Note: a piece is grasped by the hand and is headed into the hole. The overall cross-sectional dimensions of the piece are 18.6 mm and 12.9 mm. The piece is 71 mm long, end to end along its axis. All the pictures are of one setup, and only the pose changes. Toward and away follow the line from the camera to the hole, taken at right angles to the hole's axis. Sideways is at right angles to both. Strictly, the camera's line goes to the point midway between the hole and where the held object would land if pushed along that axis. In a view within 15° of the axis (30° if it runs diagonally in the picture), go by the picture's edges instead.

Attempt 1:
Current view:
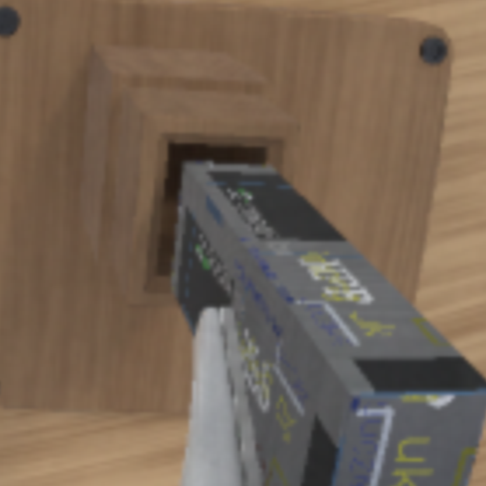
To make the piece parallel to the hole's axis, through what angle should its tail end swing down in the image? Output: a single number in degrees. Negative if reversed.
0.1

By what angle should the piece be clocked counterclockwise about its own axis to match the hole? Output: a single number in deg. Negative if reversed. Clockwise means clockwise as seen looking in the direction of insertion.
0.0

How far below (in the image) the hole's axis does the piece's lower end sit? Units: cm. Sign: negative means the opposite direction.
0.02

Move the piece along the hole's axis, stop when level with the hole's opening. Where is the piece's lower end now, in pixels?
(214, 218)

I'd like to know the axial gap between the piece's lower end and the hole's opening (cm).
0.39 cm

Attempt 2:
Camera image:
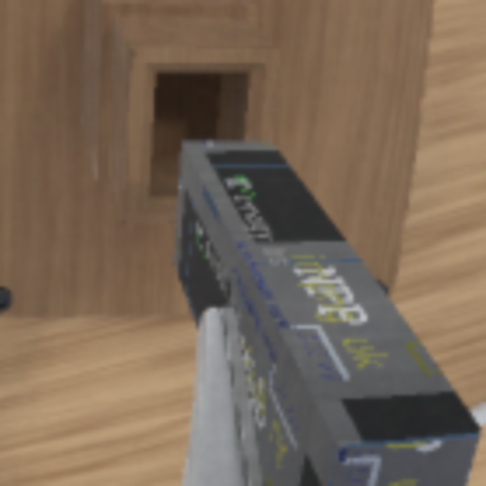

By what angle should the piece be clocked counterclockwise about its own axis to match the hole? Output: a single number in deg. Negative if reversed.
0.0

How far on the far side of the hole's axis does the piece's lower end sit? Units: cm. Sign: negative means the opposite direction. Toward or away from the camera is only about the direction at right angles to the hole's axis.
0.31

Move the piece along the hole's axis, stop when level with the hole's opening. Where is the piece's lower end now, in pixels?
(199, 161)

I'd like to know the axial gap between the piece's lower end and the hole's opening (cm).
1.66 cm
